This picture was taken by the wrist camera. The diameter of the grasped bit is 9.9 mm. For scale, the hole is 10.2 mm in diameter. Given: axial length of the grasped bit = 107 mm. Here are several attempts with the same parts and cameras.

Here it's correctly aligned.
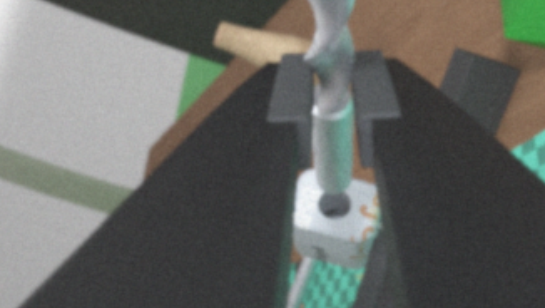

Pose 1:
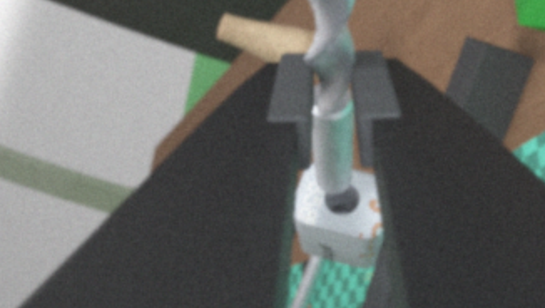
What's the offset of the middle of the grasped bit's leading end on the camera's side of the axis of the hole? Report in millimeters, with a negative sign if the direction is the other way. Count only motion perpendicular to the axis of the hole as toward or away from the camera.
-3
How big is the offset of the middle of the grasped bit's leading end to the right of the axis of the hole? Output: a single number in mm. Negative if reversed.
-2

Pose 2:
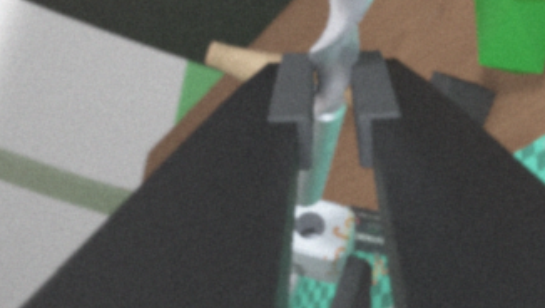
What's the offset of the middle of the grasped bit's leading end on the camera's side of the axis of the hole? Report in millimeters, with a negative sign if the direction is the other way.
4

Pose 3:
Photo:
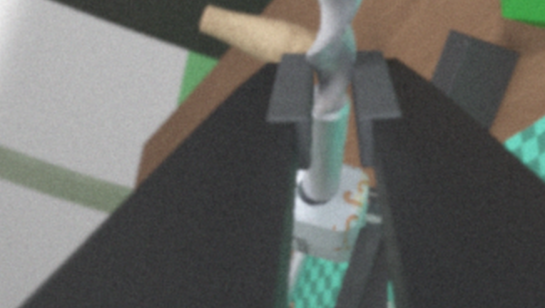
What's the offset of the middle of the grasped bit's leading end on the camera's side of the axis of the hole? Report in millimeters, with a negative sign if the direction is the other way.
0
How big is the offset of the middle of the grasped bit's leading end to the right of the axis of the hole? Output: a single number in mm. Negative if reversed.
1

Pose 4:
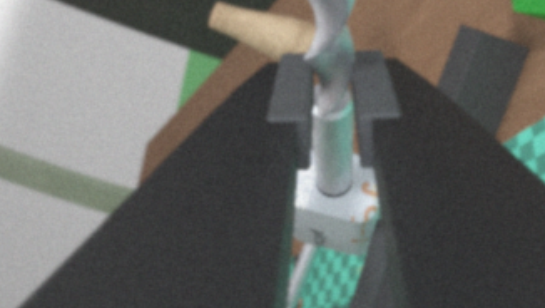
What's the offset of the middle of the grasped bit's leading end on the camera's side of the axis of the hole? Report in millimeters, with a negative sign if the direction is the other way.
0
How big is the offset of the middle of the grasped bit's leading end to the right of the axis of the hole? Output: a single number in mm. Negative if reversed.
0

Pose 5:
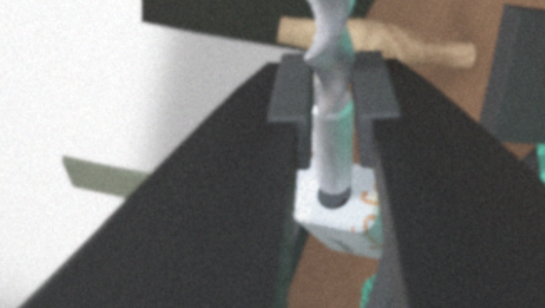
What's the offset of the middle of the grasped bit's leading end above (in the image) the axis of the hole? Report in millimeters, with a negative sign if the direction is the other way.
2
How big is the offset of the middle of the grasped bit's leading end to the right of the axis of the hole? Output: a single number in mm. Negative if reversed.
2

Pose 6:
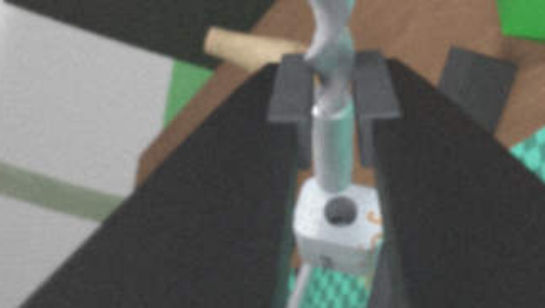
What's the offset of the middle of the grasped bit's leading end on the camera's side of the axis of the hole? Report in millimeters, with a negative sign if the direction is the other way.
-4
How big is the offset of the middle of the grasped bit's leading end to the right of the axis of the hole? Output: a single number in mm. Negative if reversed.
-2

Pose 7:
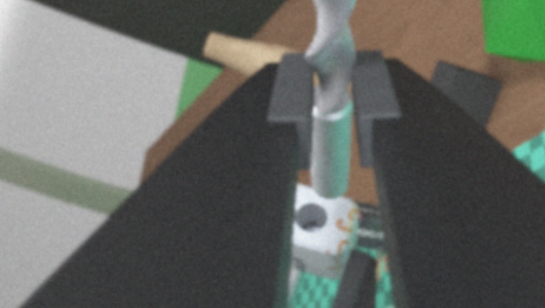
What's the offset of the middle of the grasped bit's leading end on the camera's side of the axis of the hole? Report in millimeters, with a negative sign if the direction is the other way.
1
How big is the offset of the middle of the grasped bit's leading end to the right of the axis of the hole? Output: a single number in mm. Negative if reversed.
6
